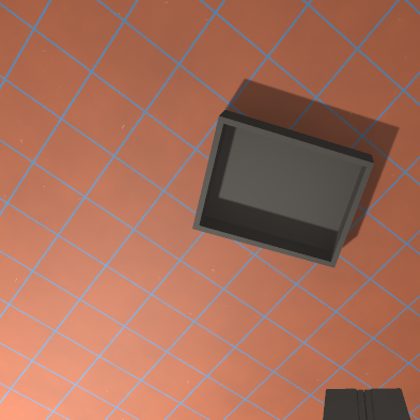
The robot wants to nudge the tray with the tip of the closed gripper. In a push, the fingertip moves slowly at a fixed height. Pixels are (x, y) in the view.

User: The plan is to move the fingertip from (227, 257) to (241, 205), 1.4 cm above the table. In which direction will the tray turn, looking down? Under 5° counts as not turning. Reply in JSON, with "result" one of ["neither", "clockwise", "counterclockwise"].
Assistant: {"result": "clockwise"}
